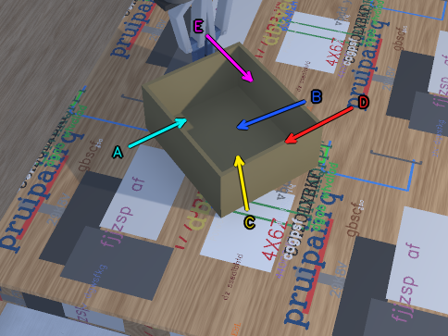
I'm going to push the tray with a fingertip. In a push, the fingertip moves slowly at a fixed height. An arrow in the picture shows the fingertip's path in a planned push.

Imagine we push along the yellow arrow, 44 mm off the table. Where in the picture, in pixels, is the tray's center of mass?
[230, 131]

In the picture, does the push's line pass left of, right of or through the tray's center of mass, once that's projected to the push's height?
Through it

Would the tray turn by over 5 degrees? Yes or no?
No
